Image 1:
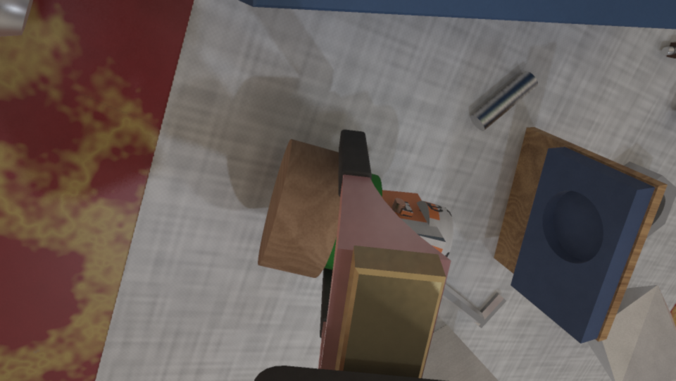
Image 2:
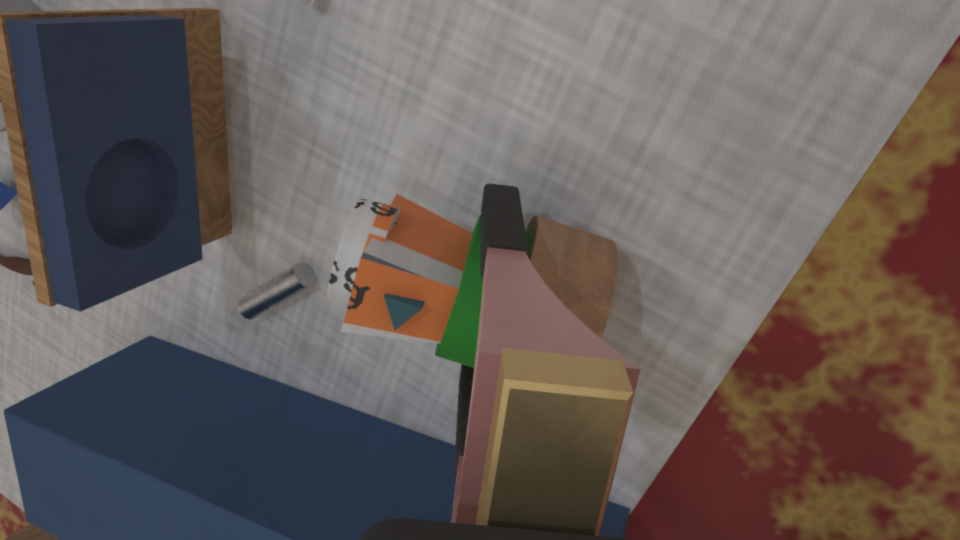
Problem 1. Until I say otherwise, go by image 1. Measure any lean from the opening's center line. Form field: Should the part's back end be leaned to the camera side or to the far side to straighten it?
The back end should be leaned 9° to the camera side.

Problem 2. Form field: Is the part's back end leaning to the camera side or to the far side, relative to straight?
The back end leans 9° to the far side.

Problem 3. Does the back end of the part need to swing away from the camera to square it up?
No

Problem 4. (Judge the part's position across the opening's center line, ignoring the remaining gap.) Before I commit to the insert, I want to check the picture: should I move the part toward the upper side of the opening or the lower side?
Move it toward the lower side in the picture.

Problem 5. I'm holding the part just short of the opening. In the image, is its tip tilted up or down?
Down

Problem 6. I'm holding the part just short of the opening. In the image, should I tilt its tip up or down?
Up

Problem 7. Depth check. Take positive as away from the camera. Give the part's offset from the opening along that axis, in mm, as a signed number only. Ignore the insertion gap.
+1.9

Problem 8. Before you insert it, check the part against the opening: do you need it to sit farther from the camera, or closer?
Closer

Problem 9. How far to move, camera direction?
1.9 mm toward the camera.
